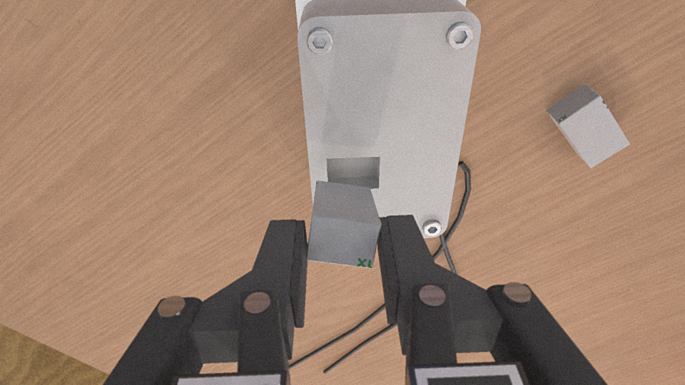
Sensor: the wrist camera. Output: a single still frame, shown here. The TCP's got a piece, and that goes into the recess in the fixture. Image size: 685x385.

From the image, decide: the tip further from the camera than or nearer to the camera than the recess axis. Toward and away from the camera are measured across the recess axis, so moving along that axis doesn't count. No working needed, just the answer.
Further
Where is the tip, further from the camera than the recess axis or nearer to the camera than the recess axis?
Further
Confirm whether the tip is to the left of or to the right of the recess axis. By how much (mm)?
Left, 4.4 mm
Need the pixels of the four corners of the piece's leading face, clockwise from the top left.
(316, 179), (370, 187), (363, 223), (311, 216)
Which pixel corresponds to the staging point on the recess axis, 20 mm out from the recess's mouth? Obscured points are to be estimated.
(356, 215)
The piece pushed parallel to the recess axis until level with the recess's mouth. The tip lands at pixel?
(339, 180)
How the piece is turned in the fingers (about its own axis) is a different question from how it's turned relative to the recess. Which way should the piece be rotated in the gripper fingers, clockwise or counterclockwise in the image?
Counterclockwise
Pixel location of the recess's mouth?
(353, 174)
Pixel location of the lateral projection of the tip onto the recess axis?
(355, 195)
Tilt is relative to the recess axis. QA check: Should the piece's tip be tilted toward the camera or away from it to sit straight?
The tip should be tilted 19° toward the camera.
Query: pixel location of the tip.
(340, 202)
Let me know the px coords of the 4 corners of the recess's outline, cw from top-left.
(326, 158), (380, 156), (379, 188), (328, 190)
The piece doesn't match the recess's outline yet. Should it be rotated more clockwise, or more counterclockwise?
It should be rotated more counterclockwise.
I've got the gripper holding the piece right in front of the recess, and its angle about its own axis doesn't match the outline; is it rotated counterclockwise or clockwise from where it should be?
It's rotated 11° clockwise from where it should be.
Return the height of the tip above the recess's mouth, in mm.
11.0 mm
